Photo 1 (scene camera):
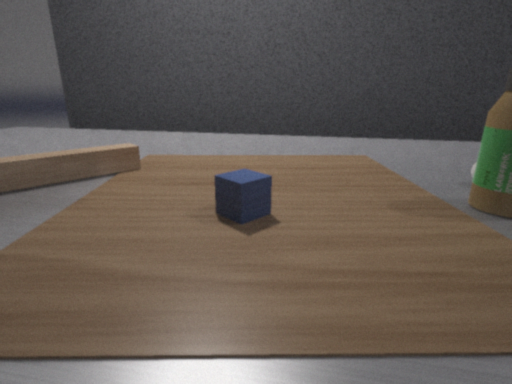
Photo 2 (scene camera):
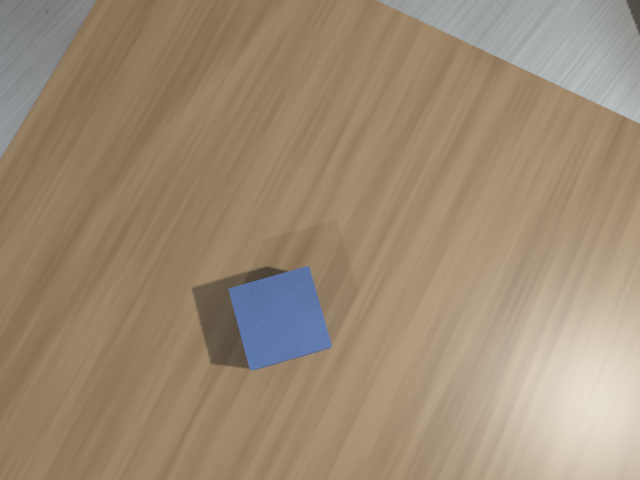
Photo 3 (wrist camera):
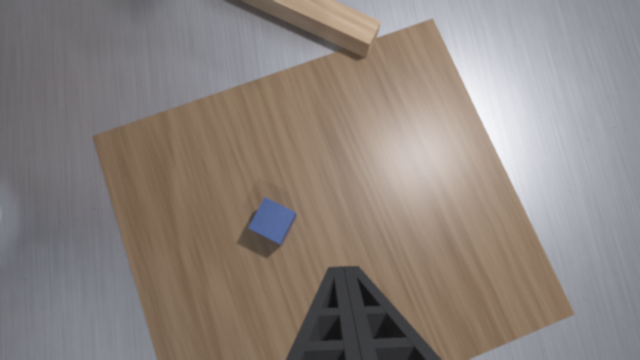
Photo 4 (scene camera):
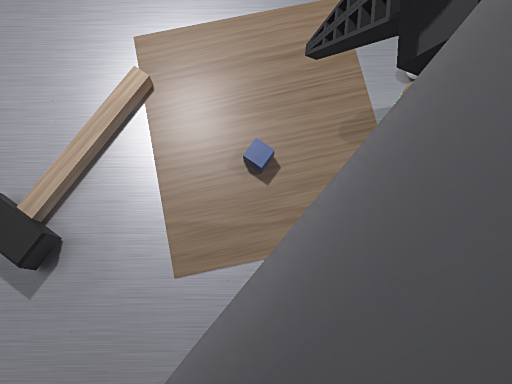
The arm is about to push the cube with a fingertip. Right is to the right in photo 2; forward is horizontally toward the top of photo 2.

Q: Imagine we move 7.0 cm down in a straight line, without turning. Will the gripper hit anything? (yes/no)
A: no
